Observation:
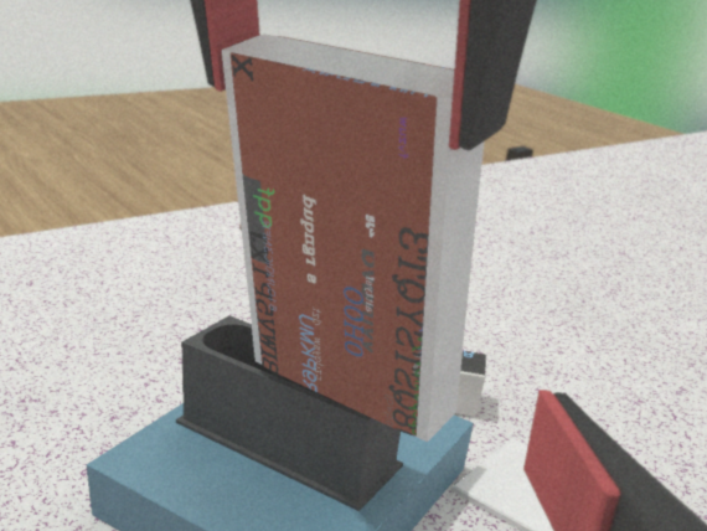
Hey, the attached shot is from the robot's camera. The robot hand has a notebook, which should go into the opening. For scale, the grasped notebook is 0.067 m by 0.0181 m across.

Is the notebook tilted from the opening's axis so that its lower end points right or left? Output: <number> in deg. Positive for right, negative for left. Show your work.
Lower end at (349, 384)
50 mm back along its center line: (348, 242)
If it were straight, that would be at (366, 233)
The difference has a component of 18.1 px left
At about 3.62 px/mm, that's 18.1 / 3.62 = 5.0 mm
Its top leans asin(5.0 / 50) = 6° that way, so its lower end points right
Final answer: 6
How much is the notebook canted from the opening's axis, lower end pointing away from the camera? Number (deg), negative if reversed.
7
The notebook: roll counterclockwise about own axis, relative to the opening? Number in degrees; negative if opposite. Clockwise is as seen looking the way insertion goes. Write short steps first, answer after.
Across its lower end, its midline runs from (269, 348) to (442, 426)
Matched to the opening, that would run from (264, 352) to (446, 421)
So it's rolled about 5° clockwise
Final answer: -5
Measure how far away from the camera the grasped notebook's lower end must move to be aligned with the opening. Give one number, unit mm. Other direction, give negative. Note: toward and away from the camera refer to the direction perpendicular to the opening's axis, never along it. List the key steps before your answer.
Lower end at (349, 384), opening at (291, 362)
Gap along the axis ≈ 5.4 mm
Pushed straight in, it lands at (348, 399)
Its miss has a component of 31.5 px closer to the camera
Scale that way ≈ 1.6 px/mm
Offset = 31.5 / 1.6 = 19.7 mm
Final answer: 19.7
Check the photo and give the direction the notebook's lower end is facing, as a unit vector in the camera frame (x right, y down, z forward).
[0.04, 0.76, 0.64]
